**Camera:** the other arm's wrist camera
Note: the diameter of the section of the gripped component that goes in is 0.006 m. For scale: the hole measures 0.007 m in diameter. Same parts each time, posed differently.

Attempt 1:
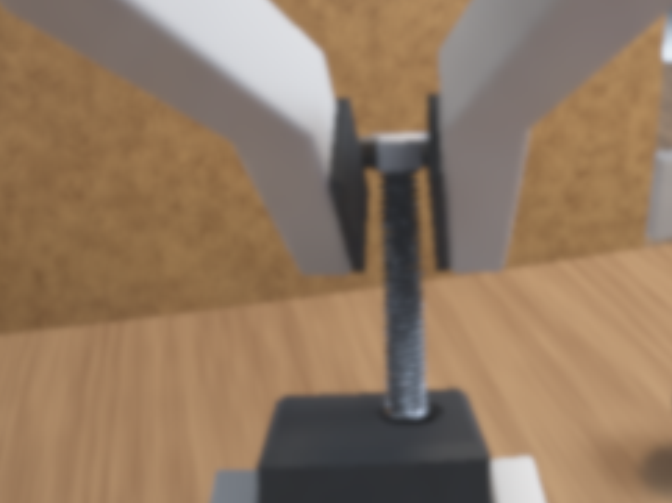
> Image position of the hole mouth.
(409, 412)
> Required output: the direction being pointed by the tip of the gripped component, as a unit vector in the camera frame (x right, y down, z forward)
[0.05, 0.99, 0.13]
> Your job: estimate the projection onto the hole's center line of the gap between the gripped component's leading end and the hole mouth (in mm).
0.2 mm

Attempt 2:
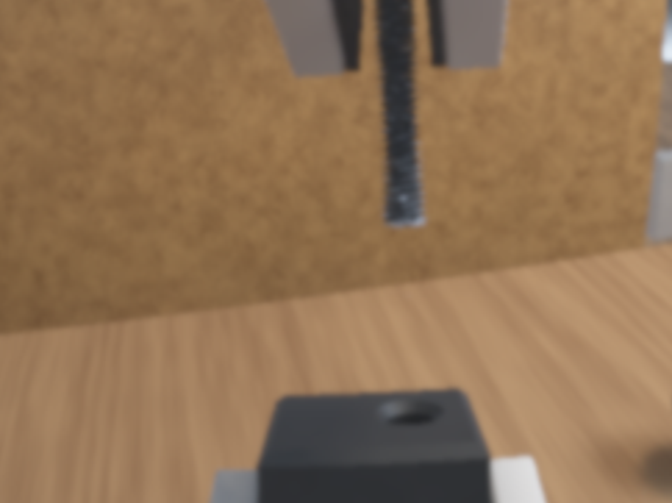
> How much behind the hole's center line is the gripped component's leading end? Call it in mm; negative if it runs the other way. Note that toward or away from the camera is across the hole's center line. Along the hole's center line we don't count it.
0.0
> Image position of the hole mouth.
(409, 412)
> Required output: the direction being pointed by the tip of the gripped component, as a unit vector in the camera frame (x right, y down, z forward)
[0.05, 0.99, 0.13]
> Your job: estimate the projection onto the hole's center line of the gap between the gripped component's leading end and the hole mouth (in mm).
26.7 mm

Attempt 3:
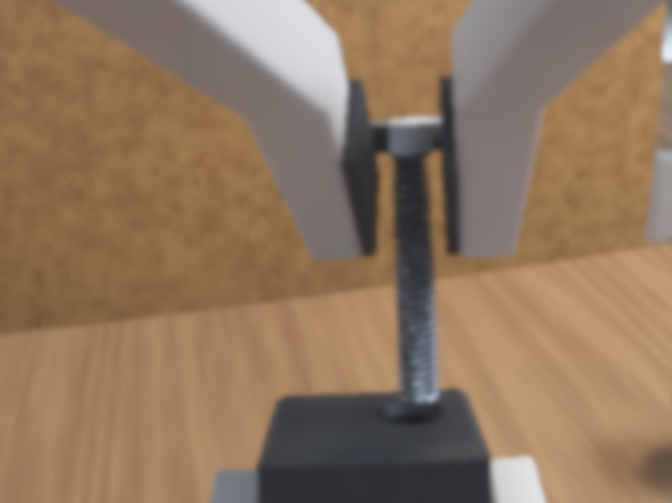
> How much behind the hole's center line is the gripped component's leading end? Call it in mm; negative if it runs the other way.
+0.6
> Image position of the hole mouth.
(409, 412)
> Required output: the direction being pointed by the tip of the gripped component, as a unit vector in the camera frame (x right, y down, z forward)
[0.05, 0.99, 0.13]
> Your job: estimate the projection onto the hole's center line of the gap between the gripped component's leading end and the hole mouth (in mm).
2.2 mm

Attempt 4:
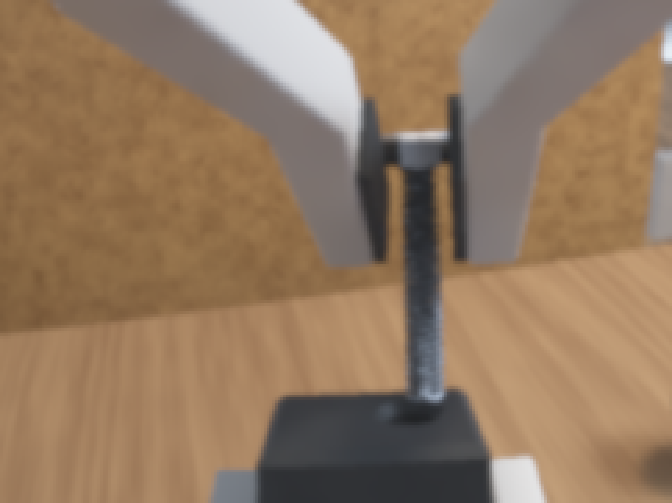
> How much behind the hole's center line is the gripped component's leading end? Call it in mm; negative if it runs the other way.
+6.3
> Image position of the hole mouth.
(409, 412)
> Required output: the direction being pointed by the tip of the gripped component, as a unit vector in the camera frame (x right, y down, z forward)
[0.05, 0.99, 0.13]
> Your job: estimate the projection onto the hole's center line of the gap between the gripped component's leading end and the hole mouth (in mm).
0.1 mm
